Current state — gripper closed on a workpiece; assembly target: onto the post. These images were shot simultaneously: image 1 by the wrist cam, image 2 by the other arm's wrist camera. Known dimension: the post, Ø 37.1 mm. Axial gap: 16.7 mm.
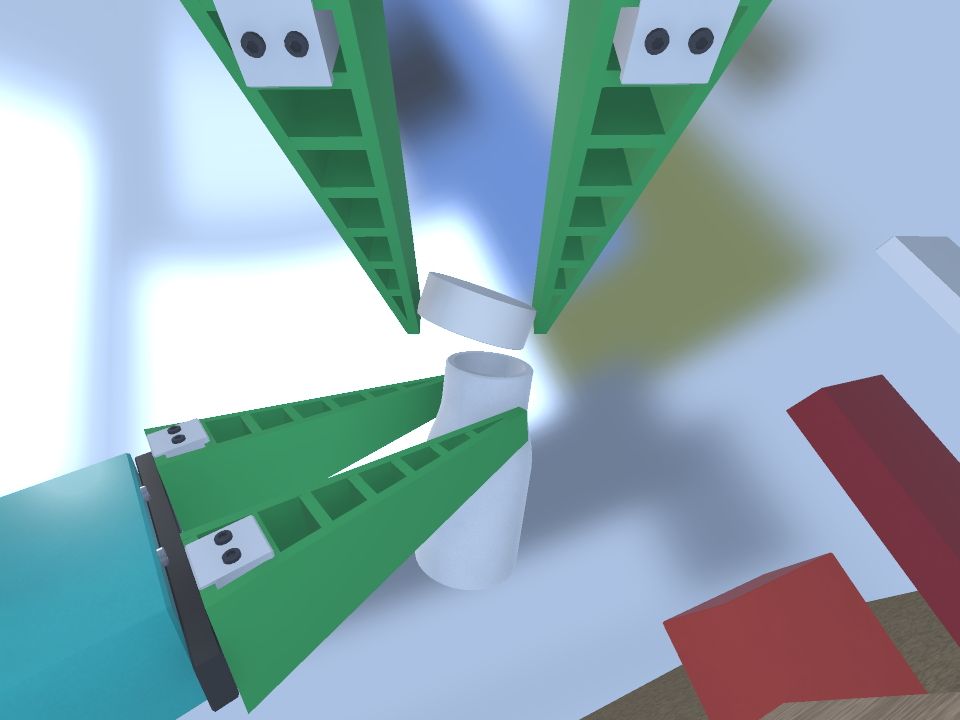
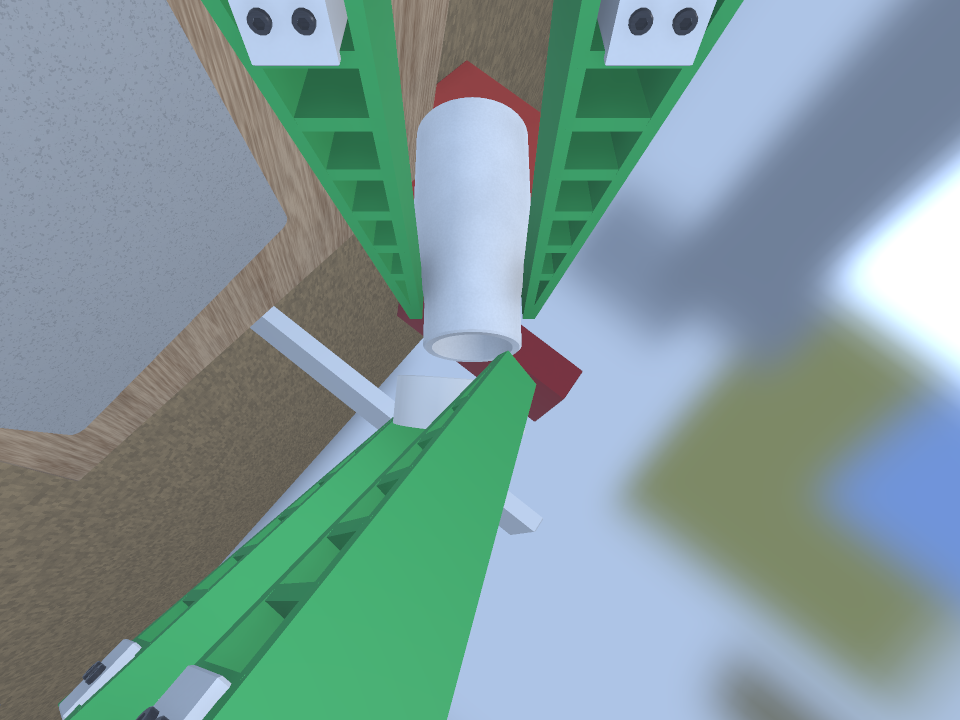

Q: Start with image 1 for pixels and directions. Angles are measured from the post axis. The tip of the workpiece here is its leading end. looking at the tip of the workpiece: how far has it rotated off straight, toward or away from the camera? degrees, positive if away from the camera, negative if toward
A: -5°
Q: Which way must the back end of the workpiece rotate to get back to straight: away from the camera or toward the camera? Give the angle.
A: Toward the camera, 5°
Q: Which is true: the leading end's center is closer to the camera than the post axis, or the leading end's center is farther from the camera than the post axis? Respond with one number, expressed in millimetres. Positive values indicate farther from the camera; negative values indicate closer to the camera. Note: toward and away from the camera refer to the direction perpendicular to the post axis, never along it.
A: -13
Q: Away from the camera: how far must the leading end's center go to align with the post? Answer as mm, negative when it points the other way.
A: +13
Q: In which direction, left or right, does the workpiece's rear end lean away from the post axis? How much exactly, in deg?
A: Right, 13°
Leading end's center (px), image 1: x=470, y=329
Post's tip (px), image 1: x=489, y=363
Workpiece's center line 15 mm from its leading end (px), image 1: x=482, y=292
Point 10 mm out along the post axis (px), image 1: x=492, y=340
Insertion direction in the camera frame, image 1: [-0.11, 0.95, 0.28]
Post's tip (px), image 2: x=472, y=348
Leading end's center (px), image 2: x=462, y=380
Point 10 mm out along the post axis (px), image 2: x=472, y=373
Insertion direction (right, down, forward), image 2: [0.00, -0.95, 0.30]
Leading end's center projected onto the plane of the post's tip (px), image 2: x=463, y=334
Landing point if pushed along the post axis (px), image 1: x=465, y=369
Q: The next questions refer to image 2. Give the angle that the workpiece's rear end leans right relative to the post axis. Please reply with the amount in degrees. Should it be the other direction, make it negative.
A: -5
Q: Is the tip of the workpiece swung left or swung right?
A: It's swung right.
